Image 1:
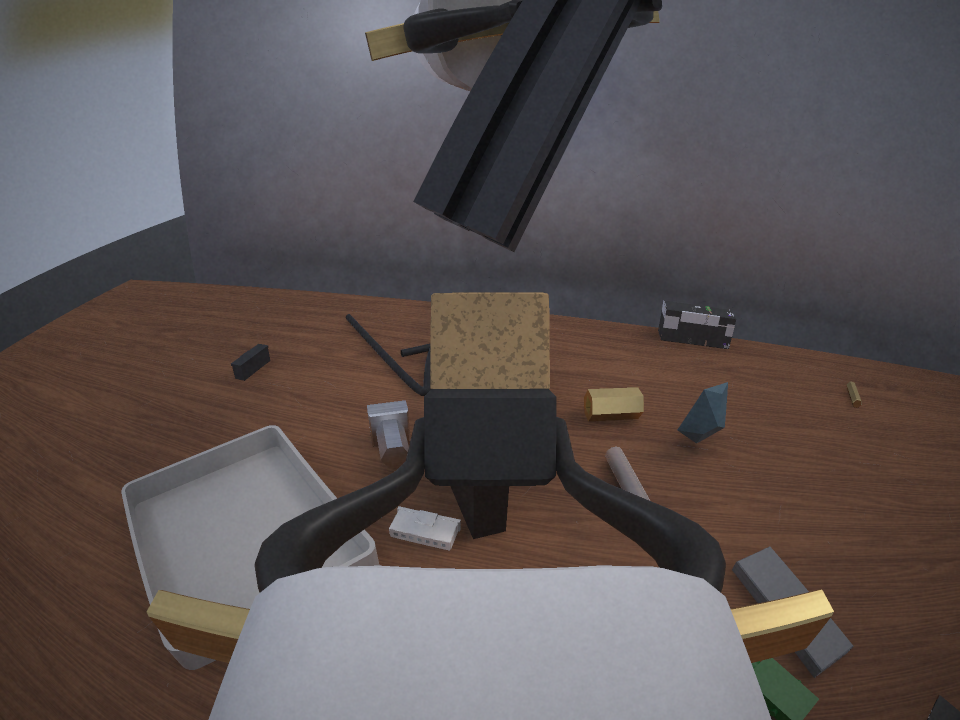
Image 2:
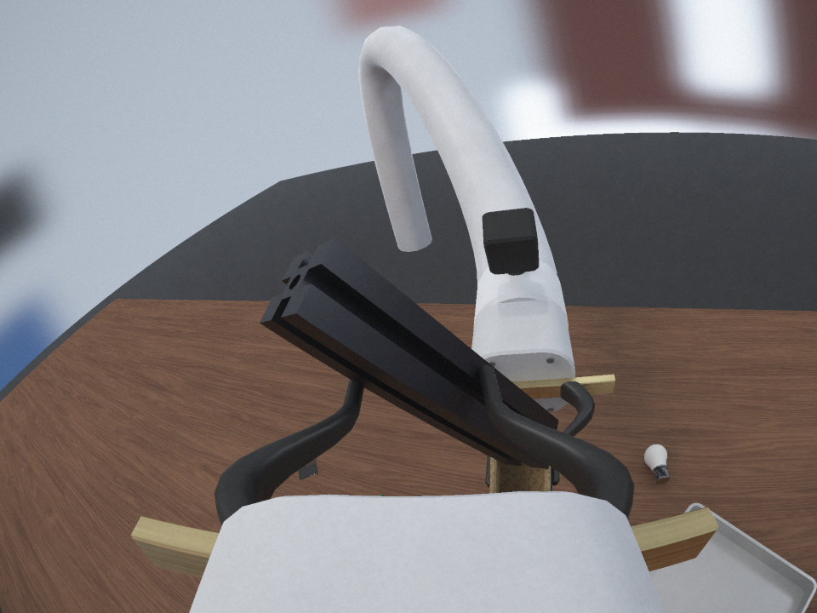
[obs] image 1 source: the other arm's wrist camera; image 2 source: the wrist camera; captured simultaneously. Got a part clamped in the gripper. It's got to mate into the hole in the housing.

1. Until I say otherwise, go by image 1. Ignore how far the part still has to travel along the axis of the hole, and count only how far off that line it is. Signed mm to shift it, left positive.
-5.5 mm
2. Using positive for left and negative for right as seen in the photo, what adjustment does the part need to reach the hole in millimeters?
-5.5 mm
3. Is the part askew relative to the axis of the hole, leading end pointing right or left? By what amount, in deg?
25.9 degrees left
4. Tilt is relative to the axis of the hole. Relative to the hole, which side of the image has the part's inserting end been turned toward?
Left
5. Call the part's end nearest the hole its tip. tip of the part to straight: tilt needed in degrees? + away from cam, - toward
-13.4°
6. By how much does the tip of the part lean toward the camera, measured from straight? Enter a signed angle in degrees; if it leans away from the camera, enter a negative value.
-13.4°
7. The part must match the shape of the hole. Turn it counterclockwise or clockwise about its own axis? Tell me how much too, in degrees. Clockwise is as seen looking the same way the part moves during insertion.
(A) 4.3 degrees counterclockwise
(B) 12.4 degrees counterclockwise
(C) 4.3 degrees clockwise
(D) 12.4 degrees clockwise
B
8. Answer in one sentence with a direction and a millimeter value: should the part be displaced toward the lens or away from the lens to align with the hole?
It should be displaced 12.1 mm away from the lens.
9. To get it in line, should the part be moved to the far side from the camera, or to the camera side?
To the far side from the camera, 12.1 mm.
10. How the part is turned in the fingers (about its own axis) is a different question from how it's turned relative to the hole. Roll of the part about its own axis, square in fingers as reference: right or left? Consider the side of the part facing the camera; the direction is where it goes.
Left
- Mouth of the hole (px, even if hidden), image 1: (490,300)
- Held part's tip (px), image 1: (466,228)
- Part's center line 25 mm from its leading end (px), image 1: (515,132)
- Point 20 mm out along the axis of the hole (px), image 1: (489,222)
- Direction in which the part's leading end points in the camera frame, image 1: [-0.44, 0.88, 0.18]
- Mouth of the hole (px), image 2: (520,475)
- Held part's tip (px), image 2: (531,443)
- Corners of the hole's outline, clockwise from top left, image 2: (496,452), (544,450), (544,498), (495,499)
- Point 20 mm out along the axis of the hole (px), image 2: (518,472)
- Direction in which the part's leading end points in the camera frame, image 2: [0.66, 0.53, 0.54]
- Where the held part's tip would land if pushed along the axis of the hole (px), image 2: (532,447)
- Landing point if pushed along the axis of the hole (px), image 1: (466,293)
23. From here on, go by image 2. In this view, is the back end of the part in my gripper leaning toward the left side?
Yes
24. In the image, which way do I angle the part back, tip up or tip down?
Tip up
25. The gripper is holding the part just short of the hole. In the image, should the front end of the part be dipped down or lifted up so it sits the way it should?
up
